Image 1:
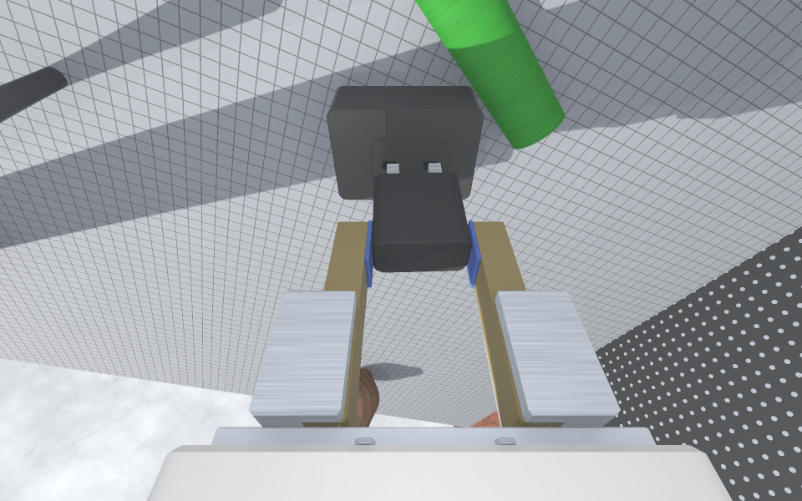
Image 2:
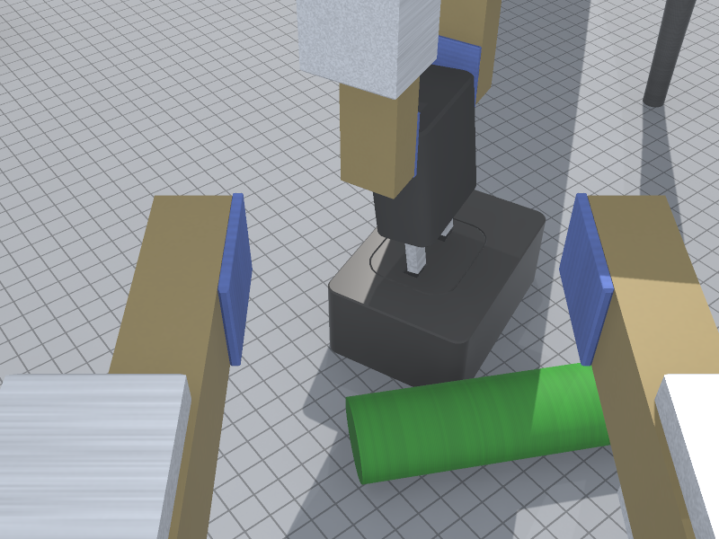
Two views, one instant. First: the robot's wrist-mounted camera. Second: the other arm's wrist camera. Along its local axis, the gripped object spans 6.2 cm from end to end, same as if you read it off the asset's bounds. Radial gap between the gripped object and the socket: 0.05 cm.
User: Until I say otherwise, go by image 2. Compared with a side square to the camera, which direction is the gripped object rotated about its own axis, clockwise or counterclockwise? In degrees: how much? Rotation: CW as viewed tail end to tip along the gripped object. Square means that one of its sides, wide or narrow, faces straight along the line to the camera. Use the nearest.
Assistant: Clockwise, 29°

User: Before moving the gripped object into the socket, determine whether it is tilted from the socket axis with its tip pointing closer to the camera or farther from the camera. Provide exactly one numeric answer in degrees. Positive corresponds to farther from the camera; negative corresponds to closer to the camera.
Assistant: -1

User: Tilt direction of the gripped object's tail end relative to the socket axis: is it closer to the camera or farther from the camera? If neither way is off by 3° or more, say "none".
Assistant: none

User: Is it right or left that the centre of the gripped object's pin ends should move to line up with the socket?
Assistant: Left

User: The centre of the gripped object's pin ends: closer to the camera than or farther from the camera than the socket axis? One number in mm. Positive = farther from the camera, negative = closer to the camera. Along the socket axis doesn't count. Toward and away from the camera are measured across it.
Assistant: -2.4

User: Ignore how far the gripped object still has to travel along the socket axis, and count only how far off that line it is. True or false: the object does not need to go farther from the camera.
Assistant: False

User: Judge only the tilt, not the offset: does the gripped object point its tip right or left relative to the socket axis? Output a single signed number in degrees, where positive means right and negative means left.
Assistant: +6

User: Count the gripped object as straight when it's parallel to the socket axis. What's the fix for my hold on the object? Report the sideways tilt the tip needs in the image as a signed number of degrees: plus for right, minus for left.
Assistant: -6°

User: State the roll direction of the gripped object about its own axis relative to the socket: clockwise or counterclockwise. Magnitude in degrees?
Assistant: 0°
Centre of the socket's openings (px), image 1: [409, 165]
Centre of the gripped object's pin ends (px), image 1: [413, 165]
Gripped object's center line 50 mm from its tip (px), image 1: [419, 236]
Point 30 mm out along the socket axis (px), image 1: [410, 199]
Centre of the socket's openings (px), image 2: [428, 250]
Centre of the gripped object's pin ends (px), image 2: [431, 249]
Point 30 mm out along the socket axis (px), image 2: [433, 184]
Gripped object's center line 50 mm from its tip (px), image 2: [422, 130]
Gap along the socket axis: 2.8 mm
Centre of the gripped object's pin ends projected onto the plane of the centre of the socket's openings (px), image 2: [430, 254]
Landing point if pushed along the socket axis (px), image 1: [413, 163]
